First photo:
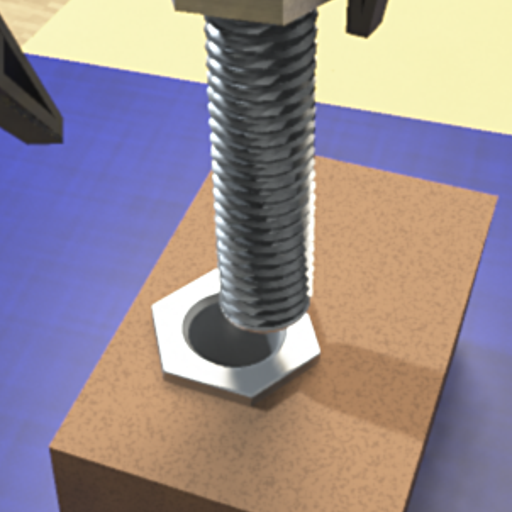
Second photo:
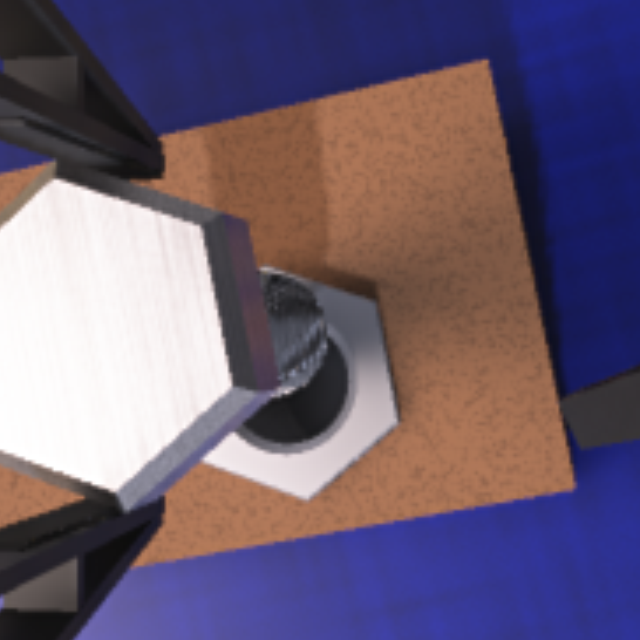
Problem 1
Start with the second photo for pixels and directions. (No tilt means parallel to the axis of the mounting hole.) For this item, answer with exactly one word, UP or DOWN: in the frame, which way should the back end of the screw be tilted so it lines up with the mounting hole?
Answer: UP

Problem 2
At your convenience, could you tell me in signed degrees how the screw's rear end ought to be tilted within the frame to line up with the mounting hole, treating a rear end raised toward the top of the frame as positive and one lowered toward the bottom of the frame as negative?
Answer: +4°

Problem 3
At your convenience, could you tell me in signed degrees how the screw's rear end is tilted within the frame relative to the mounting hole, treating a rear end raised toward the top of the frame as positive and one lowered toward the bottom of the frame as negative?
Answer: -4°

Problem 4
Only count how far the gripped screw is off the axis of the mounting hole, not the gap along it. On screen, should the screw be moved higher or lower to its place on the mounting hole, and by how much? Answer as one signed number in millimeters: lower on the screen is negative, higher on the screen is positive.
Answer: -7.2 mm

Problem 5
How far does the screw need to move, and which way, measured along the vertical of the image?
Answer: 7.2 mm toward the bottom
